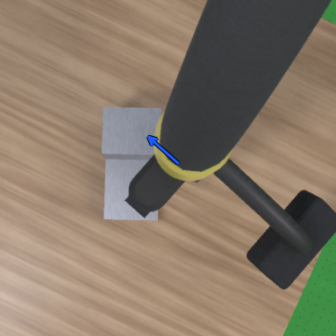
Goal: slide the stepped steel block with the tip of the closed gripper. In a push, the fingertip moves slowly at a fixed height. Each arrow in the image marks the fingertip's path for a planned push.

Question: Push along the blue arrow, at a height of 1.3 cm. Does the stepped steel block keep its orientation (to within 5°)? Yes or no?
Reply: No
